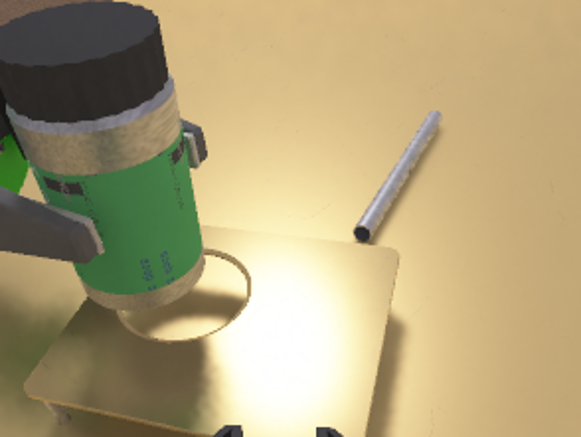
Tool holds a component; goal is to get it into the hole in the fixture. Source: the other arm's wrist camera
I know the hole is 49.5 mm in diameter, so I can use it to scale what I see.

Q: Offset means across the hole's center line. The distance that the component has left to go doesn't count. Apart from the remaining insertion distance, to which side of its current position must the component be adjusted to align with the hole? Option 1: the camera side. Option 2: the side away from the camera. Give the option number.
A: 2

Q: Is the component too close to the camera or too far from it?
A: Too close

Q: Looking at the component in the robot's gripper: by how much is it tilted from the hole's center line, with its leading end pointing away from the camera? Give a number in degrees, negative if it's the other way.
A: 2

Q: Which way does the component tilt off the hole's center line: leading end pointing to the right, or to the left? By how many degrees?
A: 1° left

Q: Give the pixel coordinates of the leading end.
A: [145, 271]

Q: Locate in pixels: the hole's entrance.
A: [184, 291]

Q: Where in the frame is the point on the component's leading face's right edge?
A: [198, 258]

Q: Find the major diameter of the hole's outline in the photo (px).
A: 128

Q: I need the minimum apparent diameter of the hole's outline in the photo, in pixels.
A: 84

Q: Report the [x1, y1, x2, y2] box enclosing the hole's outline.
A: [121, 250, 246, 338]

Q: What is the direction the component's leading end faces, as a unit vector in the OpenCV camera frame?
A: [0.05, 0.64, 0.77]

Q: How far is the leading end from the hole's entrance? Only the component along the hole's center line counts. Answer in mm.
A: 22.1 mm

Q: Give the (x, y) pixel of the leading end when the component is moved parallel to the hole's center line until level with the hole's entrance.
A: [159, 316]
